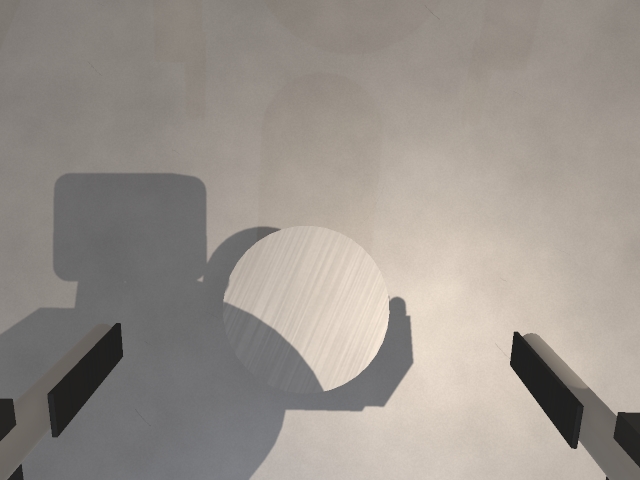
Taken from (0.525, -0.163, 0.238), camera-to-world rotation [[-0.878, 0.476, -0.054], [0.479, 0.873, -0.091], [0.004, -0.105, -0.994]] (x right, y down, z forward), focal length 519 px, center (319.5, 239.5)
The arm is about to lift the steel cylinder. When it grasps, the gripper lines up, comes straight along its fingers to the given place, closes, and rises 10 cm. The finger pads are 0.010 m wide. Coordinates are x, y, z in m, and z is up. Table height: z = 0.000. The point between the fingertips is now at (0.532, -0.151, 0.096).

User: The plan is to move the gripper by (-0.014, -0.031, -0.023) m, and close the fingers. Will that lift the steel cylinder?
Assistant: No.
